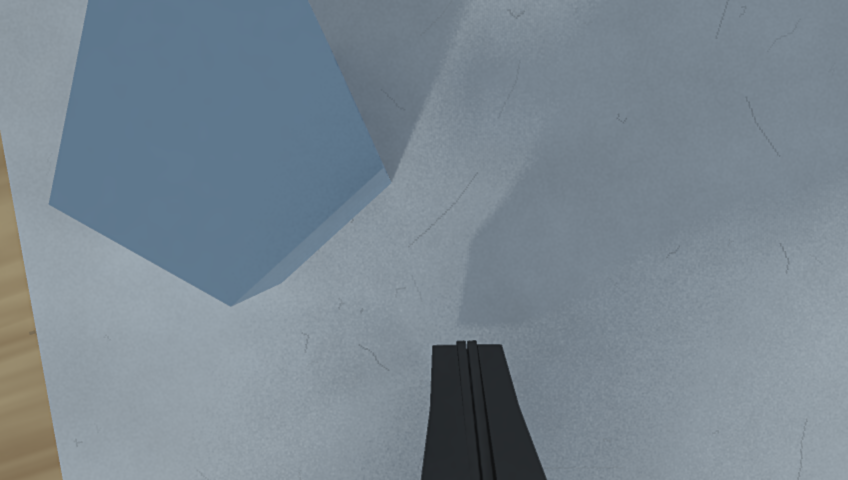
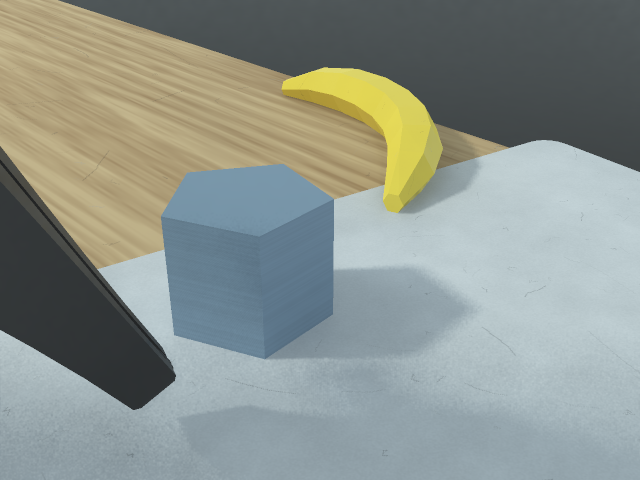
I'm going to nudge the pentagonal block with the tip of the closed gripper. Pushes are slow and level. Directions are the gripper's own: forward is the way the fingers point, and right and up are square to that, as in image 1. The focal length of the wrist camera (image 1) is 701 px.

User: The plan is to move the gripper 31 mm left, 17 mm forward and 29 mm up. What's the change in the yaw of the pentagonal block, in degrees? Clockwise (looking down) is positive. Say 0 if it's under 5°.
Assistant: 0
